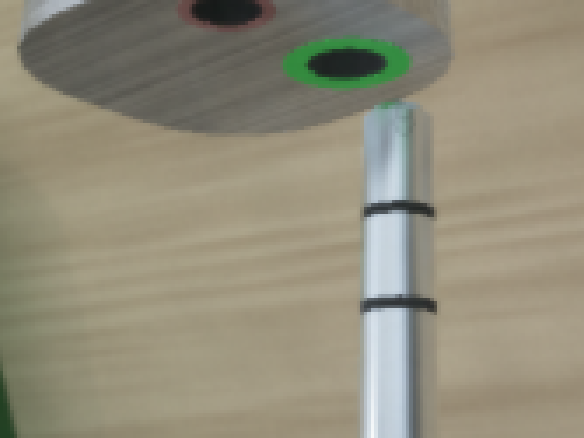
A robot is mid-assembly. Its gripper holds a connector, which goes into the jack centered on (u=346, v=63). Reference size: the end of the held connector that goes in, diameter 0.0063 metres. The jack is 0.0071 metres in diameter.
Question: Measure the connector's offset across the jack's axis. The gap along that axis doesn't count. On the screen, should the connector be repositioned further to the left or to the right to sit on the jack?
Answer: It should be repositioned further to the left.

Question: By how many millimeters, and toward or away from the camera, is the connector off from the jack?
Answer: 5 mm away from the camera.

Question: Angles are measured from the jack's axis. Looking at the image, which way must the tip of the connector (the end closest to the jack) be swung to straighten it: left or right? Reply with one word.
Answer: left

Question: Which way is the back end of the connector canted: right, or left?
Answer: It's canted left.

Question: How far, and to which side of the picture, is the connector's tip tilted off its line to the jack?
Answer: 2° to the right
